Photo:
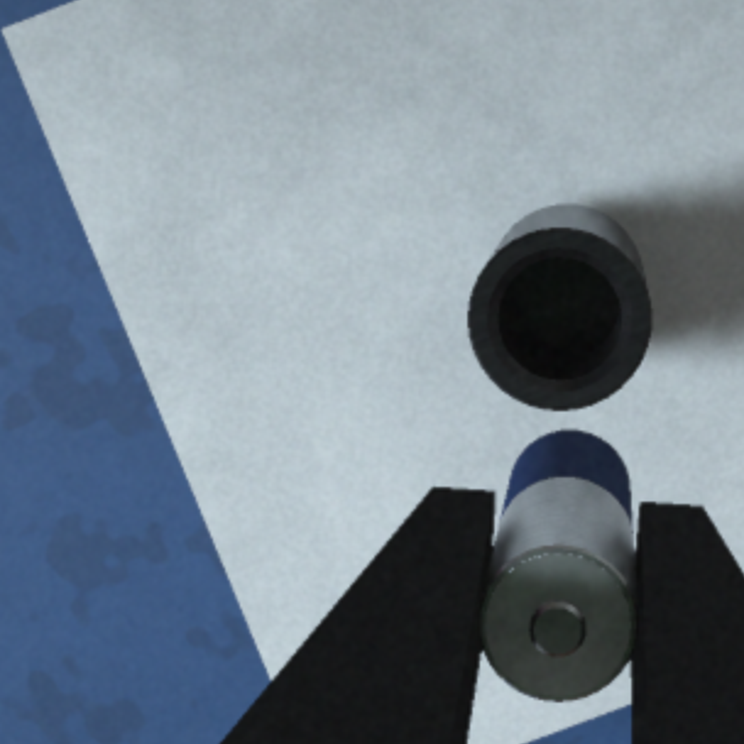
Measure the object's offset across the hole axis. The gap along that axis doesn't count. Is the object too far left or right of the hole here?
right
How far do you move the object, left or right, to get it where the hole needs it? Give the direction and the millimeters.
1.6 mm left
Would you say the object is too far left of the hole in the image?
No
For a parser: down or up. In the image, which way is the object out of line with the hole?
down
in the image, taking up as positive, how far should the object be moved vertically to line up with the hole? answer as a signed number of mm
+10.4 mm
